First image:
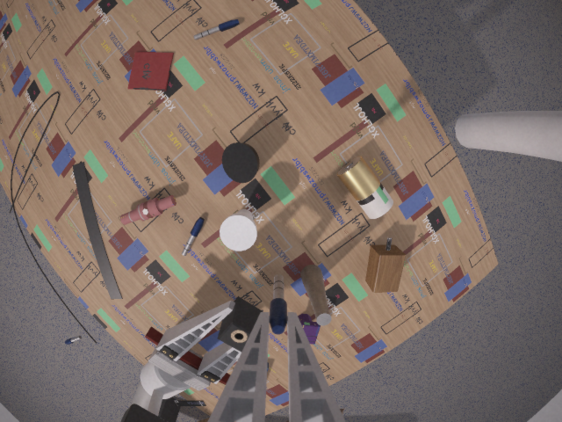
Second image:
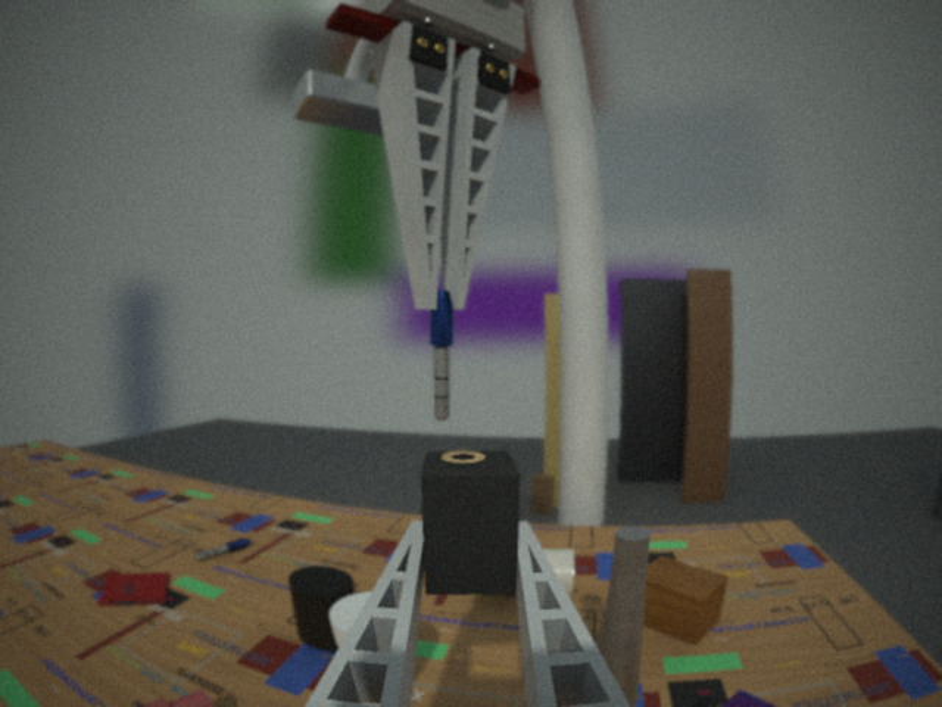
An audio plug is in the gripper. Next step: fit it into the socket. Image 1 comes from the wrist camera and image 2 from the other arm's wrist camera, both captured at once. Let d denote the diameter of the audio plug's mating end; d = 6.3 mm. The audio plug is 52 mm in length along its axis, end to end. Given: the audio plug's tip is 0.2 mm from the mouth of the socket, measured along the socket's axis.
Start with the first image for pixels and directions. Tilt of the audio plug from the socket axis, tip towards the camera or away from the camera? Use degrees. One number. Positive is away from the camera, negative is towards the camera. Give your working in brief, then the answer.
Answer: If it were straight, the audio plug would be seen about 28° from end-on
It's seen about 31° from end-on
Its tail end leans 31 - 28 = 3° away from the camera, so its tip points towards the camera
=> -3
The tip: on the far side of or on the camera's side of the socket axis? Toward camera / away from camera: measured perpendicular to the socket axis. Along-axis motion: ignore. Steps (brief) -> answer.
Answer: The first image: tip at [278, 277], socket at [239, 336]
The second image: tip at [441, 419], socket at [463, 456]
Let g be the gap along the axis, d the offset away from the first image's camera, and s the offset to the right in the first image
s ≈ 23.4 mm
In the first image it looks -41.9 mm out along the axis: 0.66 g + 0.75 d - 0.06 s = -41.9
In the second image it looks 15.4 mm out along the axis: 0.97 g - 0.22 d + 0.14 s = 15.4
Solving: g = 0.2 mm, d = -54.2 mm
=> Camera's side
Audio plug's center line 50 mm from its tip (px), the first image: [278, 327]
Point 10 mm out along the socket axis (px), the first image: [237, 345]
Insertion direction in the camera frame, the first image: [-0.02, -0.26, 0.96]
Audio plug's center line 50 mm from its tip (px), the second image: [442, 294]
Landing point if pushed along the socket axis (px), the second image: [441, 419]
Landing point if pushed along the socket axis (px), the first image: [278, 277]
